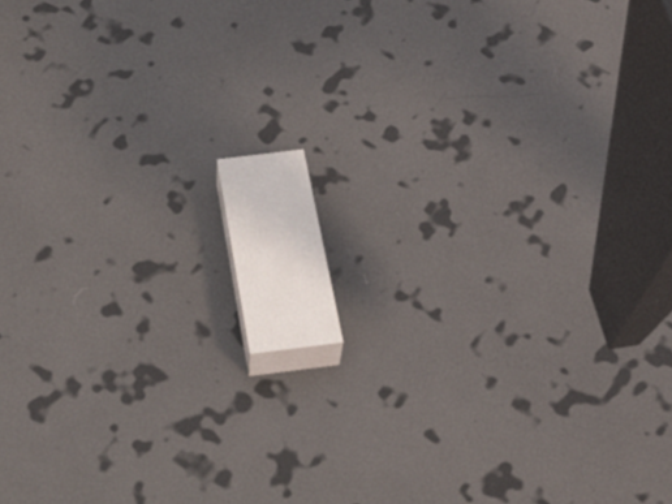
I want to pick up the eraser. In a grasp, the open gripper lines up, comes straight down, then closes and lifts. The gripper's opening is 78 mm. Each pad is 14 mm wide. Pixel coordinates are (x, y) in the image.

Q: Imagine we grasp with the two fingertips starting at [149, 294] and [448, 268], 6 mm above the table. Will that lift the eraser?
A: Yes.
